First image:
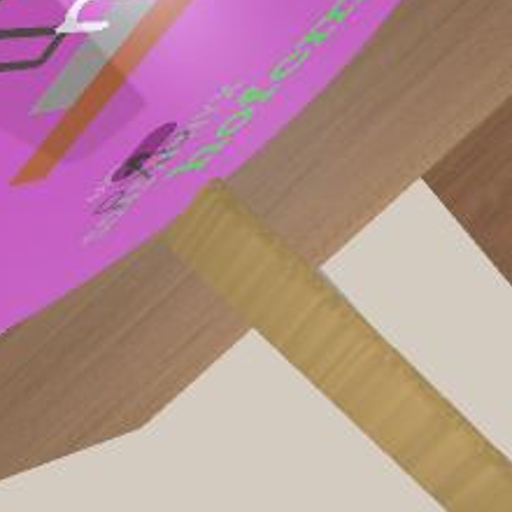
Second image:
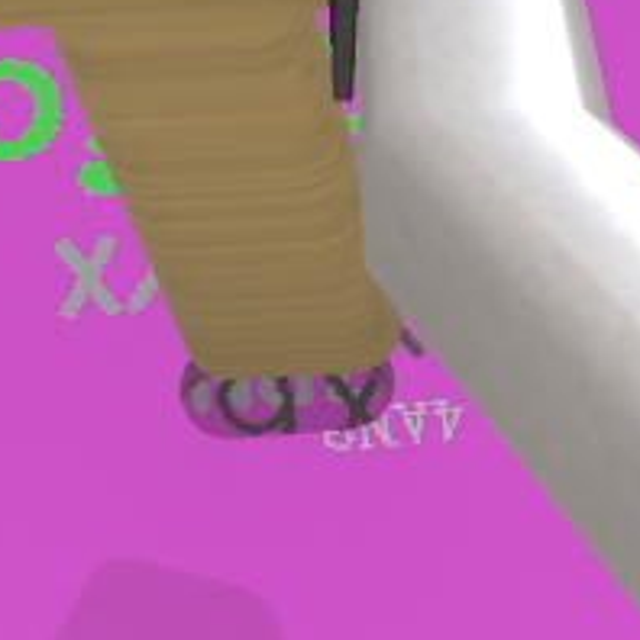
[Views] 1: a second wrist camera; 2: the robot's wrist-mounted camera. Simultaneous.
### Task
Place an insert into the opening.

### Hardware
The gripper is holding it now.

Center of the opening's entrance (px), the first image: [143, 152]
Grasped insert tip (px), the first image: [192, 211]
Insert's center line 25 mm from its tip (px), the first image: [325, 338]
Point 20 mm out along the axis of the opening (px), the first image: [241, 272]
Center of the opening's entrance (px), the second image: [287, 385]
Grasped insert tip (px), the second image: [292, 329]
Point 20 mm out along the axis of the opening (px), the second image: [298, 267]
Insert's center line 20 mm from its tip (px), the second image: [248, 204]
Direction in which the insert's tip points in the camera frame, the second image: [0.14, 0.50, 0.85]
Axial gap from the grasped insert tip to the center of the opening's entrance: 9.7 mm
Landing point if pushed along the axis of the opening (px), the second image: [287, 384]
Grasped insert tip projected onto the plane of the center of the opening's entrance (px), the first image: [144, 152]
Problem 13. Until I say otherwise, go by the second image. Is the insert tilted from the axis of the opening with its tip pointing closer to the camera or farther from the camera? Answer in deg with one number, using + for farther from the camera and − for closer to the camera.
+1
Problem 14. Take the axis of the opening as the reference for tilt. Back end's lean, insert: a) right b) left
b
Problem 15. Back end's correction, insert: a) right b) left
a
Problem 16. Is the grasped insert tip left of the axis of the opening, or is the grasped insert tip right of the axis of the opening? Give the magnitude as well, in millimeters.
0.0 mm
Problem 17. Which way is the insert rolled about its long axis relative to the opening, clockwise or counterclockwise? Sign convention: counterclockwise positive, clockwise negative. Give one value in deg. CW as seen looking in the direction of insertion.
-5
